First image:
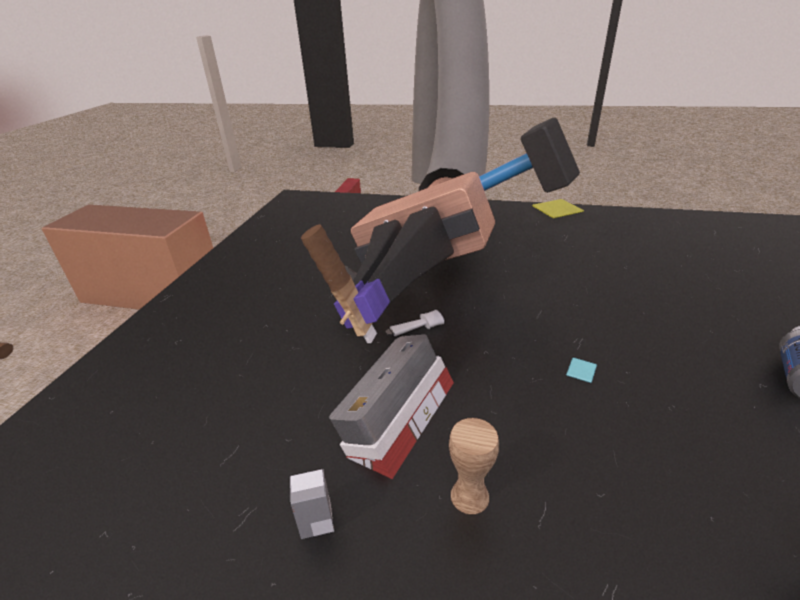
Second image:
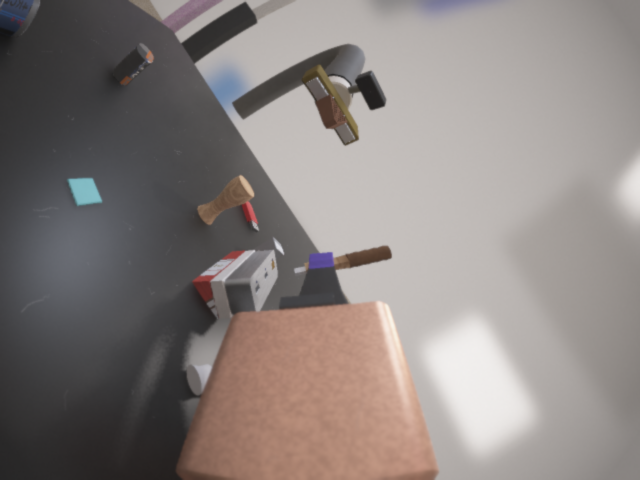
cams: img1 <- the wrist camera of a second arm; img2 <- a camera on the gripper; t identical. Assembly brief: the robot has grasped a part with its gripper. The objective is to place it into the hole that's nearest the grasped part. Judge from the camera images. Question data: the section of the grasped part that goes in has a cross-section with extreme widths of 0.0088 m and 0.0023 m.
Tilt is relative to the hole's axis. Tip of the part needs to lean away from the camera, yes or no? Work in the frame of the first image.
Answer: No
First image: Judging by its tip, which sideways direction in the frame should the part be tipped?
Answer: Left
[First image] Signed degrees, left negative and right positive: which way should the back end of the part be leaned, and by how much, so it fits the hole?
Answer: +3°
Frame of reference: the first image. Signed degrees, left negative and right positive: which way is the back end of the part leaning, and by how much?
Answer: -3°
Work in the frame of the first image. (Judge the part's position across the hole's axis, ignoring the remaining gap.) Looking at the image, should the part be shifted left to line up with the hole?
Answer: Yes
